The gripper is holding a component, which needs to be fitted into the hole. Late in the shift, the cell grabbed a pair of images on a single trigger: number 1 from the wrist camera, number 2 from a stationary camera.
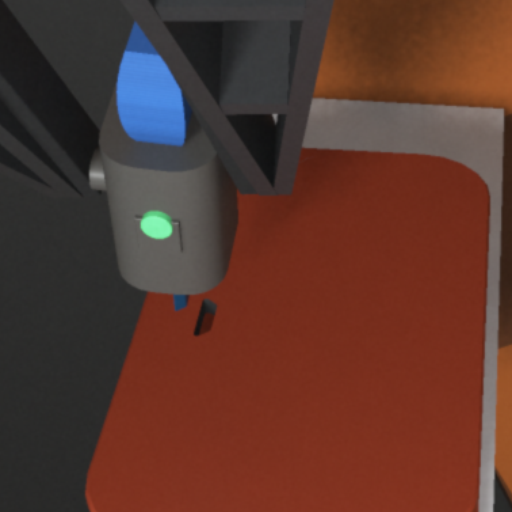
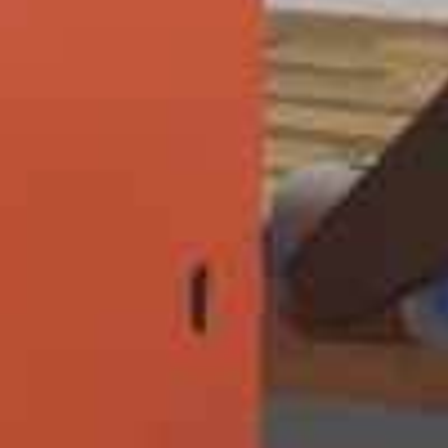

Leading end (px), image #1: [185, 292]
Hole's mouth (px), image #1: [206, 317]
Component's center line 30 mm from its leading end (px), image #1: [167, 115]
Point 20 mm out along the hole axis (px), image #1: [189, 198]
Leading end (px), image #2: [266, 251]
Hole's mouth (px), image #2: [199, 299]
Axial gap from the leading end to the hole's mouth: 9.9 mm
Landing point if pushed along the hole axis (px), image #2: [203, 236]
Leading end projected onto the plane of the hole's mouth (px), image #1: [193, 349]

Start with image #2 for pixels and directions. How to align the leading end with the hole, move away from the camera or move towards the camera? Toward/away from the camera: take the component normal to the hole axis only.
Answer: Away

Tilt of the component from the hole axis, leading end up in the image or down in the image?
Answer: Down

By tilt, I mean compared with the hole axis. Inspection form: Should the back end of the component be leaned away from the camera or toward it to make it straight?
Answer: The back end should be leaned 7° away from the camera.
